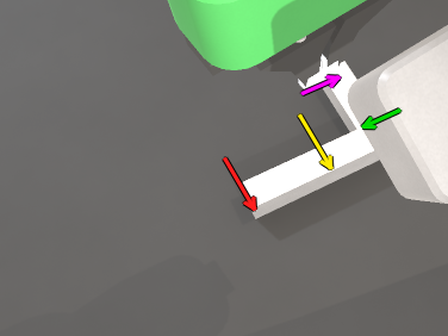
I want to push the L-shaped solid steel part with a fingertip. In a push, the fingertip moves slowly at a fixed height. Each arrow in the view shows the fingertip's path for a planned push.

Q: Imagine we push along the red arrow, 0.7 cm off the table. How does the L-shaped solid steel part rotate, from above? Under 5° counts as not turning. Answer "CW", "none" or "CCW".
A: CCW
